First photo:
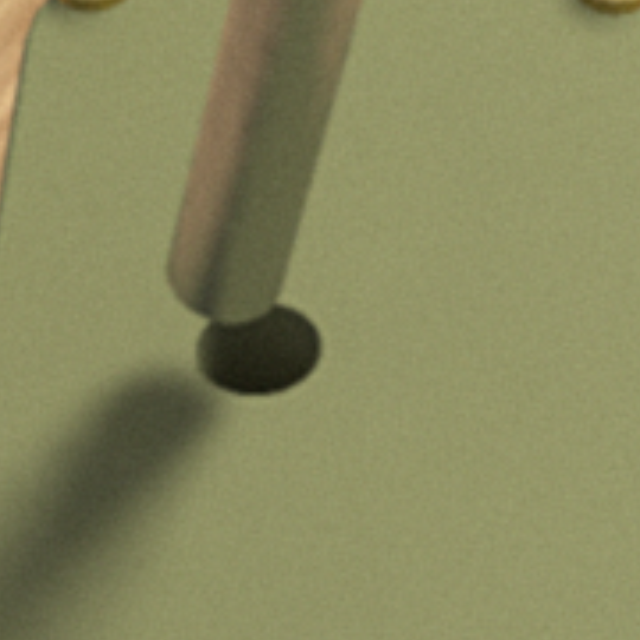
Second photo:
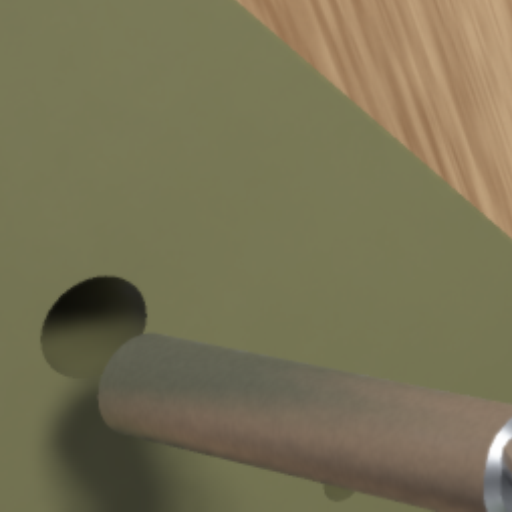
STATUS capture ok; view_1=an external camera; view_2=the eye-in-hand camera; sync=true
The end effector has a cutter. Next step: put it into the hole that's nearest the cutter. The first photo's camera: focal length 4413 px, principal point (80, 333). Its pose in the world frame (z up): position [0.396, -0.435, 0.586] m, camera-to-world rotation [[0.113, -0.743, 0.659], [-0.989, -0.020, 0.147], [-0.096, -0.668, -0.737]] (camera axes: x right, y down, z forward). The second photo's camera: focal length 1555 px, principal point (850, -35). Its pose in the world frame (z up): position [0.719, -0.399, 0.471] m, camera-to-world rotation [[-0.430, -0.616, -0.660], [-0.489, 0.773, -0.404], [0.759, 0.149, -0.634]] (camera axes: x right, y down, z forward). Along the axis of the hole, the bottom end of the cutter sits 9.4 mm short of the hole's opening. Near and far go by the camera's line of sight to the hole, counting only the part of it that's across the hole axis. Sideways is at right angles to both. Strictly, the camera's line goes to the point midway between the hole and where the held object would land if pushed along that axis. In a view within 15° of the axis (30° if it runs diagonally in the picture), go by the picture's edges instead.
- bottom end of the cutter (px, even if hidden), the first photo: (223, 280)
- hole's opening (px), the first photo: (258, 348)
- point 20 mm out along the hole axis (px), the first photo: (241, 175)
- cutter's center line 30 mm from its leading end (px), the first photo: (284, 45)
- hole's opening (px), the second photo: (95, 327)
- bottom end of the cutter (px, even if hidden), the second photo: (135, 382)
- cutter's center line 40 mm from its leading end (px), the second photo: (468, 456)
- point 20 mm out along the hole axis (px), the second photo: (195, 393)
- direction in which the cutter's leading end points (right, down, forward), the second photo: [-0.89, -0.03, 0.45]
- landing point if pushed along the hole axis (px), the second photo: (90, 351)
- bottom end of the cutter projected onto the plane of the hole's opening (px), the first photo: (231, 360)

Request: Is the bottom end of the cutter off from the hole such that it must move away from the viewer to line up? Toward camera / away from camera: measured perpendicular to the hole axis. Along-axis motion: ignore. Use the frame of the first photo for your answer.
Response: yes

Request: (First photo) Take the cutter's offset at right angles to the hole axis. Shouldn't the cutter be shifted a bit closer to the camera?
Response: No

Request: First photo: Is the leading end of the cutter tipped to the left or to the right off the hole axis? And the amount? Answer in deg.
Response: left, 12.1°

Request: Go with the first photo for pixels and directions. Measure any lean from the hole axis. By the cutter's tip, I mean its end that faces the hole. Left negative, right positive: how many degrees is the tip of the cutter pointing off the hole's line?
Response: -12.1°

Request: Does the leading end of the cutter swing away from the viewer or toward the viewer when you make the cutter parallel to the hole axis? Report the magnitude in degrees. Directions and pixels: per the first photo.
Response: toward, 8.4°

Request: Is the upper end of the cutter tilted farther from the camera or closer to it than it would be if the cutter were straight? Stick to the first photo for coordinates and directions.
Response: closer

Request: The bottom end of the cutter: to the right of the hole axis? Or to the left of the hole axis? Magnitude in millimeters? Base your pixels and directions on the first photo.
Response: left, 2 mm

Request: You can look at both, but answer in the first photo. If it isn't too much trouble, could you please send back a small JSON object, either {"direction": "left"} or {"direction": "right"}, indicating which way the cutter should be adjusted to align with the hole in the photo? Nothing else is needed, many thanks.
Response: {"direction": "right"}
